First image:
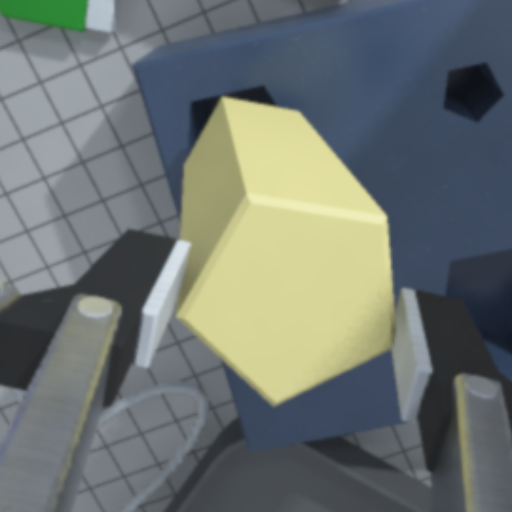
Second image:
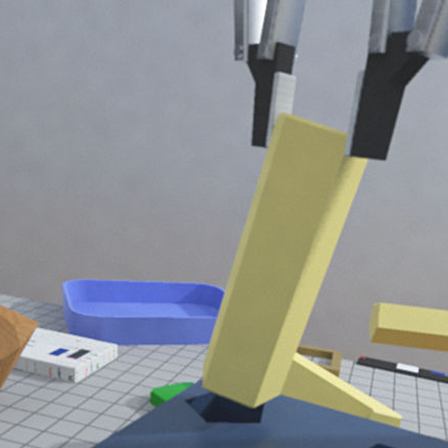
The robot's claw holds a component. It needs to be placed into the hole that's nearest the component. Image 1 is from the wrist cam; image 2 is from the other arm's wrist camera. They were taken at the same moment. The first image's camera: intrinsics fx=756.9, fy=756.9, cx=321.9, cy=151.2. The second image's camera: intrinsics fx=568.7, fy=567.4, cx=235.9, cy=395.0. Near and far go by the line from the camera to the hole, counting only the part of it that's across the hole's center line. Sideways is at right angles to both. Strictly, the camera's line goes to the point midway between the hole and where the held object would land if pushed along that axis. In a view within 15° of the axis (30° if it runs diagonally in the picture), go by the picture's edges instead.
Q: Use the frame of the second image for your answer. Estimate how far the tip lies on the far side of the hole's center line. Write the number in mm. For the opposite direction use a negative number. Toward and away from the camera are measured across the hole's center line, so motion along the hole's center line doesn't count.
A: -3
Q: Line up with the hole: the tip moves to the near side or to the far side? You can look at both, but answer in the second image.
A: far side
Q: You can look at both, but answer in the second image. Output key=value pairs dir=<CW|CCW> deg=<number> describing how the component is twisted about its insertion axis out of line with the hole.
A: dir=CW deg=26
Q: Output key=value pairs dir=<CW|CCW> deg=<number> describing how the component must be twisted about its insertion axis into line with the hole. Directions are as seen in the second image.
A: dir=CCW deg=26
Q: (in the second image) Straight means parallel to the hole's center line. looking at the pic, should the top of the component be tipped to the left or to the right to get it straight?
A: left
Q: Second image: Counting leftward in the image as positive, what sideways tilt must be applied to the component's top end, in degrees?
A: 11°
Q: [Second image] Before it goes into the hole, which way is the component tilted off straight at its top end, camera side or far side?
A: Camera side
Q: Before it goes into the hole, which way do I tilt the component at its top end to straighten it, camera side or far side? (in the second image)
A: Far side
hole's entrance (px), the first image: (240, 142)
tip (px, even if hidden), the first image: (250, 155)
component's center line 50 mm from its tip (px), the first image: (264, 198)
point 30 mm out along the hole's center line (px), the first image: (228, 170)
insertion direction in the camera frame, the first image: [0.01, -0.28, 0.96]
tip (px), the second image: (236, 386)
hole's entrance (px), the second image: (227, 406)
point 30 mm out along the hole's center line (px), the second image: (234, 347)
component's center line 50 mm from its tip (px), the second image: (270, 285)
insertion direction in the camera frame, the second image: [-0.11, 0.91, 0.40]
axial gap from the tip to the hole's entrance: 12 mm
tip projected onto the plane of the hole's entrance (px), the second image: (234, 410)
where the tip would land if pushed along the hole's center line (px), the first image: (254, 144)
